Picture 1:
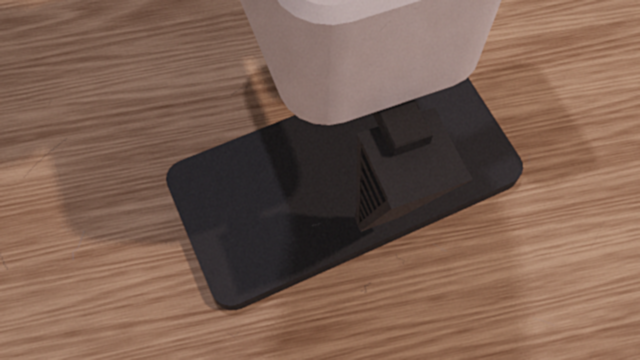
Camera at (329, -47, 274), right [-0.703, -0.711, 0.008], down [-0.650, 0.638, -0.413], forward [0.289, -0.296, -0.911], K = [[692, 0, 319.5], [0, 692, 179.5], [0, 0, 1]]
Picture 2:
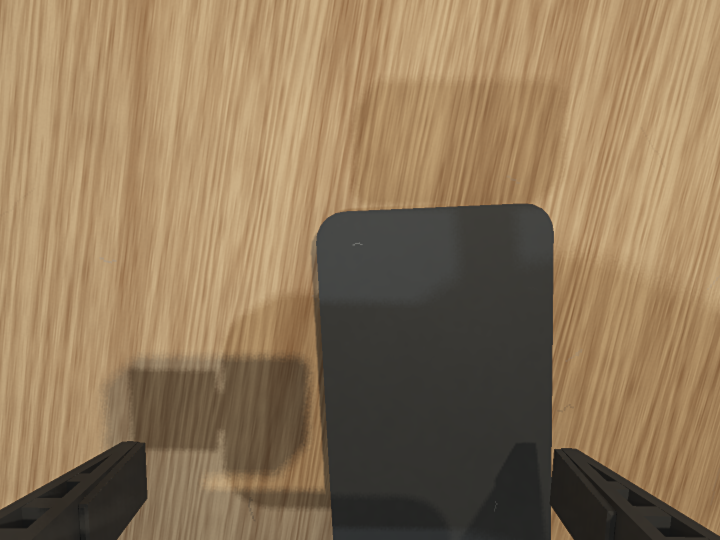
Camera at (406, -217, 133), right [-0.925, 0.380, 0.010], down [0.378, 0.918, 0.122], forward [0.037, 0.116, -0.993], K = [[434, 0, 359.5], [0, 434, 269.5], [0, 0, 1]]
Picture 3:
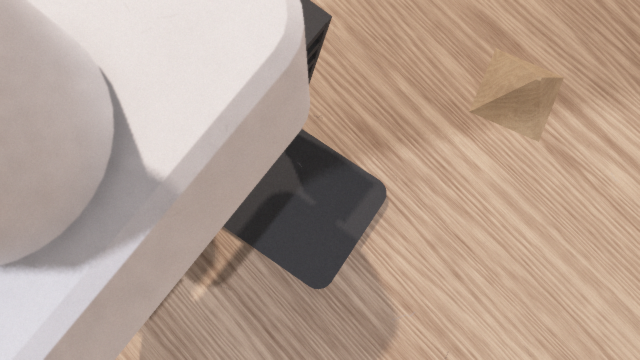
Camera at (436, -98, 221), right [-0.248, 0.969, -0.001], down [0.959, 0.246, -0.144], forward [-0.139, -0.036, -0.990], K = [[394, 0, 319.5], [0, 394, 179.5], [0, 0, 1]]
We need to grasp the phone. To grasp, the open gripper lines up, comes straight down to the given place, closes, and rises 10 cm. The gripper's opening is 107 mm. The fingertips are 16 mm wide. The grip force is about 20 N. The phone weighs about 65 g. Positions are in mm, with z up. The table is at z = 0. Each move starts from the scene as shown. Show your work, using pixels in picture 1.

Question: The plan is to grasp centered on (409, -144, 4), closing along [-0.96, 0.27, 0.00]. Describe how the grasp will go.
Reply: Open fingertips: (286, 82) and (412, 281)
Their height above the table: 4 mm
Way in: clear.
The fingers overlap it by 4 mm from their tips.
Width at the pads: 68 mm
Once gripped, the pads press on it about 5° from head-on.
Weight: about 65 g
Center of mass: (345, 175), 0 mm horizontally from the middle of where it's gripped
The pads can hold that.
Answer: It's held firmly, and lifts cleanly.

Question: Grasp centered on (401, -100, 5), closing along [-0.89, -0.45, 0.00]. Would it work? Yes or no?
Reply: Open fingertips: (162, 218) and (410, 298)
Their height above the table: 5 mm
Way in: clear.
The fingers overlap it by 4 mm from their tips.
They meet a corner or a slope.
That's too steep for friction to hold.
Answer: No

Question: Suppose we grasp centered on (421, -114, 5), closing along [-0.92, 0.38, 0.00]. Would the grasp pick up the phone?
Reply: Open fingertips: (232, 98) and (323, 316)
Their height above the table: 5 mm
Way in: clear.
The fingers overlap it by 4 mm from their tips.
Width at the pads: 67 mm
Once gripped, the pads press on it head-on.
Weight: about 65 g
Center of mass: (345, 175), 33 mm horizontally from the middle of where it's gripped
The pads can hold that.
Answer: Yes.

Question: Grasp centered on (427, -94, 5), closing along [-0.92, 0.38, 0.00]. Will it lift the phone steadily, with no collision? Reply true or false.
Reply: Open fingertips: (189, 116) and (274, 341)
Their height above the table: 5 mm
Way in: clear.
The fingers overlap it by 3 mm from their tips.
Width at the pads: 68 mm
Once gripped, the pads press on it head-on.
Weight: about 65 g
Center of mass: (345, 175), 53 mm horizontally from the middle of where it's gripped
The pads can hold that.
Answer: true
